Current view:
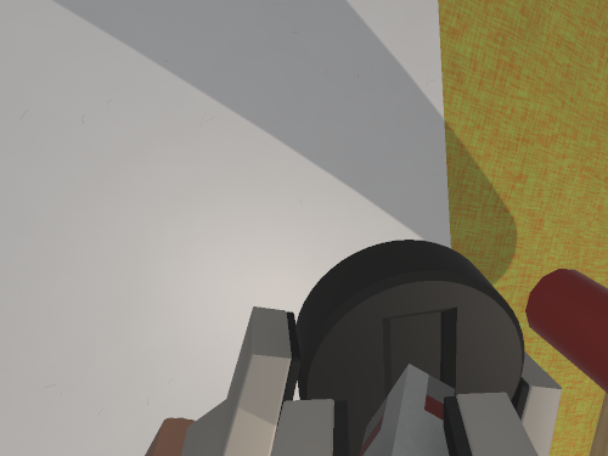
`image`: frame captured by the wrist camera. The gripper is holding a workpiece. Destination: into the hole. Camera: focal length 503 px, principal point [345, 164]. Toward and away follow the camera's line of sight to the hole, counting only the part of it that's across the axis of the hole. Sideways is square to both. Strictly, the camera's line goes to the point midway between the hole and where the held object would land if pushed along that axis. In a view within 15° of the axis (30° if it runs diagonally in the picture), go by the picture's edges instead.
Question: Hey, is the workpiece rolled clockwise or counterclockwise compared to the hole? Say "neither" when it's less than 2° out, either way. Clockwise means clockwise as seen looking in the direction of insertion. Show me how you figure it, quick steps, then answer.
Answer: Across its leading end, its midline runs from [392, 394] to [426, 414]
Matched to the hole, that would run from [390, 401] to [429, 407]
So it's rolled about 28° clockwise
Answer: clockwise

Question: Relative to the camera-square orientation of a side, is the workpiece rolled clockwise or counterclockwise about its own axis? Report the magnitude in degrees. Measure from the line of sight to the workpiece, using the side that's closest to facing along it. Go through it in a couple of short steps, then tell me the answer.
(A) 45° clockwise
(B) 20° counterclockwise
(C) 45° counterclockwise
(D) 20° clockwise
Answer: Across its leading end, its midline runs from [392, 394] to [426, 414]
Square to the camera, that would run from [390, 399] to [428, 409]
So it's rolled about 20° clockwise
Answer: D

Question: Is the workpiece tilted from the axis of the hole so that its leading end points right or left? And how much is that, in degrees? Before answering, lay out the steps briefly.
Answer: Leading end at [409, 404]
10 mm back along its center line: [402, 448]
If it were straight, that would be at [426, 447]
The difference has a component of 22.6 px left
At about 5.89 px/mm, that's 22.6 / 5.89 = 3.8 mm
Its rear end leans asin(3.8 / 10) = 22° that way, so its leading end points right
Answer: 22° right

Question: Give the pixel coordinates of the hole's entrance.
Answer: [420, 363]

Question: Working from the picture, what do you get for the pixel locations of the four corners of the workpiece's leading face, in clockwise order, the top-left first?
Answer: [412, 366], [447, 386], [407, 441], [374, 422]

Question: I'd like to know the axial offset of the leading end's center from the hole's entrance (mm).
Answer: 9.8

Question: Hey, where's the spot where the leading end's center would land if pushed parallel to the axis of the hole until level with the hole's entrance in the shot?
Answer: [395, 369]

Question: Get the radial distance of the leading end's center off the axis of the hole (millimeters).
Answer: 5.4
